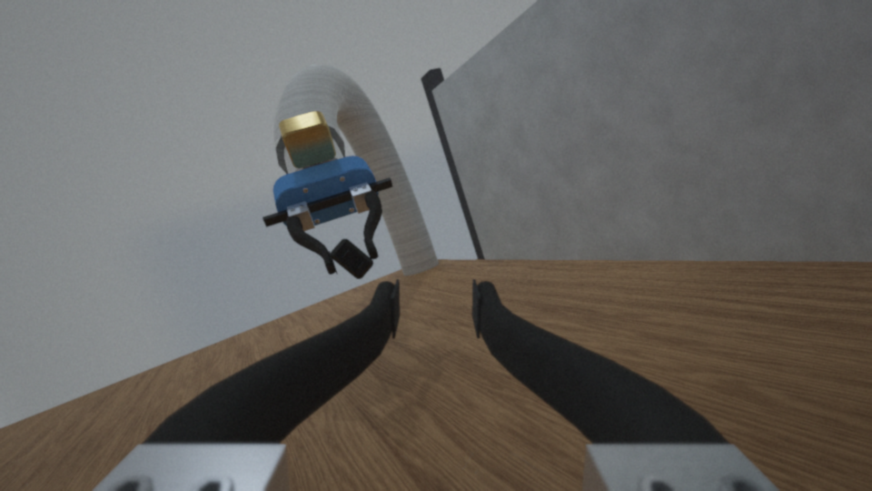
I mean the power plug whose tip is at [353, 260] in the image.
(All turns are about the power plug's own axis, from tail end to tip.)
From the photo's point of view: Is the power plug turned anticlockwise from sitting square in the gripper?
Yes
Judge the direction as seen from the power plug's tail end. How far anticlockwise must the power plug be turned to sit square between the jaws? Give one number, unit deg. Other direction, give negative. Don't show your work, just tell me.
31
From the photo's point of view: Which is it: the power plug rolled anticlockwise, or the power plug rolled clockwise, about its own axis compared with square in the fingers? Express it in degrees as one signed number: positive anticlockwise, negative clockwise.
31
